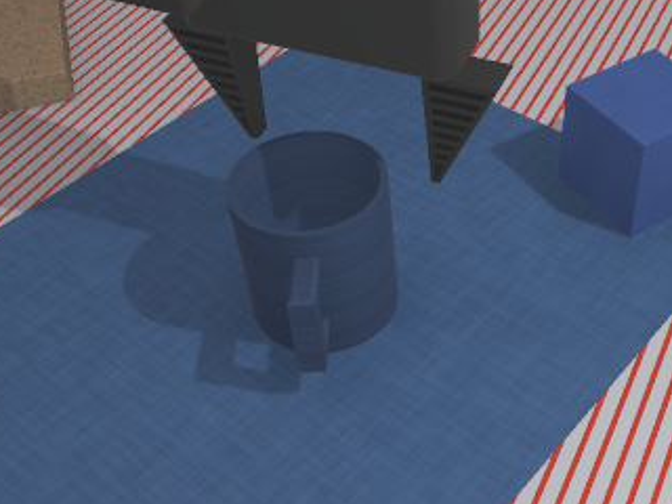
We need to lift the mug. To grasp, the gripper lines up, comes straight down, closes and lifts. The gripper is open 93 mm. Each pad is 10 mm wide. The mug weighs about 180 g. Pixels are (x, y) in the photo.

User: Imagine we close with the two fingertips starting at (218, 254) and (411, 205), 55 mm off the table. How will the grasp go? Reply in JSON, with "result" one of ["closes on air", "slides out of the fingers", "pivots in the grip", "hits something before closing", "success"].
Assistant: {"result": "success"}
